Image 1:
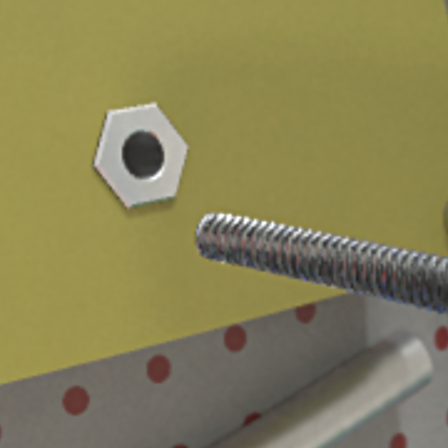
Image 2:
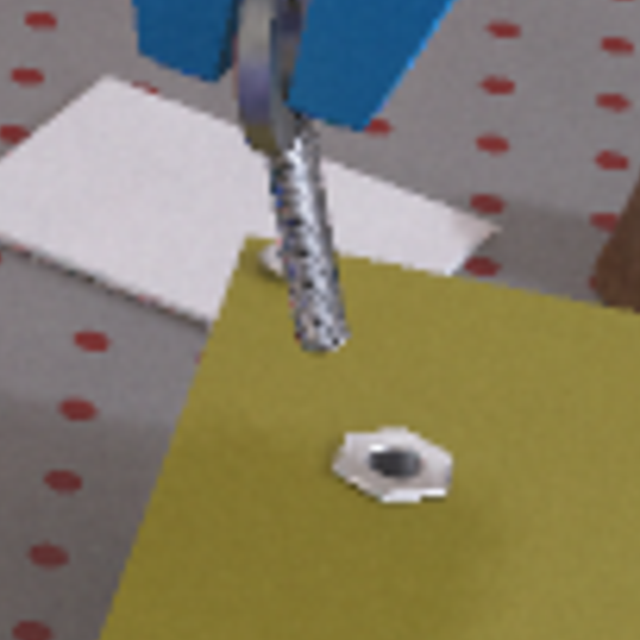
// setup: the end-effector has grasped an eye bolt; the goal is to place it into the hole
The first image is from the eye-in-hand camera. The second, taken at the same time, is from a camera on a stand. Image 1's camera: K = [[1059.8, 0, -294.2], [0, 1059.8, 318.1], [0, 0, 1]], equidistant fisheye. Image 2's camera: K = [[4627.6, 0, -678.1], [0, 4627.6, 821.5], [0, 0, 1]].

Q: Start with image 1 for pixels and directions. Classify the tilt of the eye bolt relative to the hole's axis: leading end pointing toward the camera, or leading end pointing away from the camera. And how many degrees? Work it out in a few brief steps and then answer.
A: If it were straight, the eye bolt would be seen about 31° from end-on
It's seen about 51° from end-on
Its back end leans 51 - 31 = 20° away from the camera, so its leading end points toward the camera
Final answer: Toward, 20 degrees
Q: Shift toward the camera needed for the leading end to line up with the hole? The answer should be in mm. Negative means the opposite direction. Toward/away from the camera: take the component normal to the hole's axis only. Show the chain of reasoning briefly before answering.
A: Image 1: leading end at (208, 235), hole at (144, 155)
Image 2: leading end at (322, 336), hole at (394, 461)
Let g be the gap along the axis, d the offset away from image 1's camera, and s the offset downward in image 1
s ≈ 9.3 mm
In image 1 it looks 5.2 mm out along the axis: 0.47 g + 0.88 d - 0.07 s = 5.2
In image 2 it looks 10.6 mm out along the axis: 0.83 g - 0.55 d + 0.07 s = 10.6
Solving: g = 12.1 mm, d = 0.2 mm
Final answer: +0.2
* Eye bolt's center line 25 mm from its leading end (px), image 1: (414, 278)
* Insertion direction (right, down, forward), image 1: [-0.07, -0.06, 1.00]
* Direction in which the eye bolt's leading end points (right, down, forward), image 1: [-0.40, -0.20, 0.89]
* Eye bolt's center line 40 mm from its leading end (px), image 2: (273, 43)
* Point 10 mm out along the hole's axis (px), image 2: (412, 377)
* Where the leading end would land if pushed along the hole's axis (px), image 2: (302, 438)
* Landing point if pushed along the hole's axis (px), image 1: (155, 236)
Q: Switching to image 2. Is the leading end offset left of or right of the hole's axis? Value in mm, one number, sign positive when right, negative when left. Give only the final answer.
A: -9.2
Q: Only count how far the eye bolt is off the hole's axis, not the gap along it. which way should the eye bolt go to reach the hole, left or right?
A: right
